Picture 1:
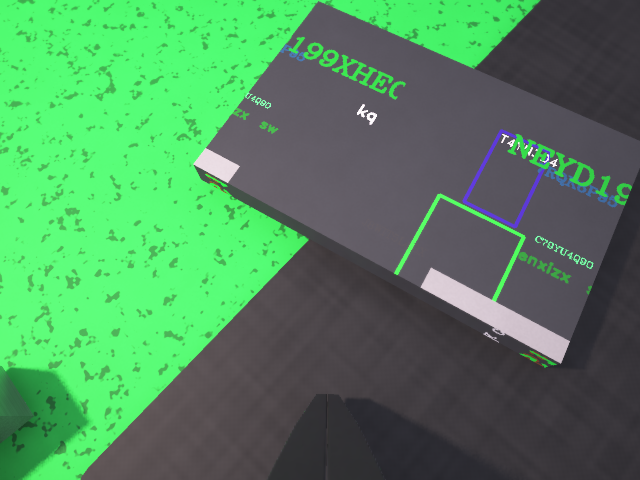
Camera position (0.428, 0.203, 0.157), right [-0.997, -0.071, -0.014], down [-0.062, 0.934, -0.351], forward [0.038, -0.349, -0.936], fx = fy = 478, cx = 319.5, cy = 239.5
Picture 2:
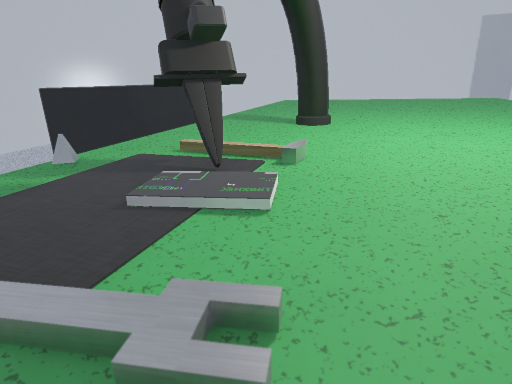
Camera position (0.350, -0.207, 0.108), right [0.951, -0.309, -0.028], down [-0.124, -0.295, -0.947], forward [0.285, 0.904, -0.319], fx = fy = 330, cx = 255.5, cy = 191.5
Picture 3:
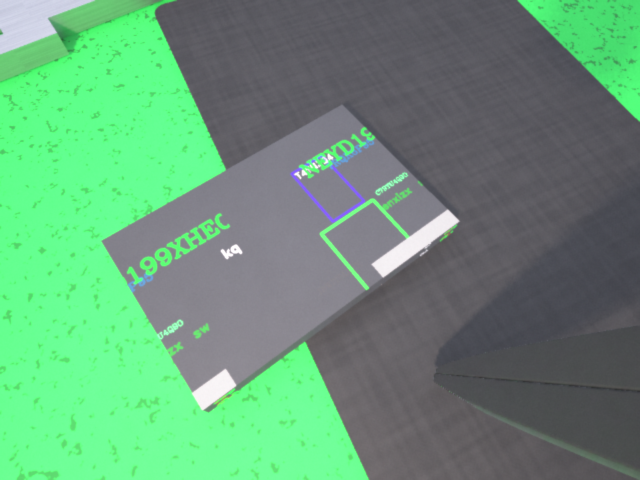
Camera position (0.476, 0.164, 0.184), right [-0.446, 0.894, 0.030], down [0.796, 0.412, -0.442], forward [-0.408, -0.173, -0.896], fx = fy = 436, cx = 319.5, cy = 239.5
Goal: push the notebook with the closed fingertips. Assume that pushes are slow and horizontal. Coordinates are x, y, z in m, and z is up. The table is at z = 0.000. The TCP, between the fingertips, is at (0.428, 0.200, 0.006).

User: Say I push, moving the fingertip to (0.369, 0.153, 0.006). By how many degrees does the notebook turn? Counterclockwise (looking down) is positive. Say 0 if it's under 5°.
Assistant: 18

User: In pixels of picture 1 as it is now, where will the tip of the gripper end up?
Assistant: (516, 272)

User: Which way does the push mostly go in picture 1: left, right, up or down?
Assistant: right

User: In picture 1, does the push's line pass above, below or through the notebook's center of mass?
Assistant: Below it

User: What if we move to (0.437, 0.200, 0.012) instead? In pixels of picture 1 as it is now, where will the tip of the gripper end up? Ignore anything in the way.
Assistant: (296, 407)

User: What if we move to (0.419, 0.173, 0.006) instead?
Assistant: (362, 322)

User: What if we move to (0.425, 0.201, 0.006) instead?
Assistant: (338, 414)

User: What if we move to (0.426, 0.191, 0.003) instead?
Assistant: (336, 377)

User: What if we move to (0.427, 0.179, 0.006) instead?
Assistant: (335, 337)
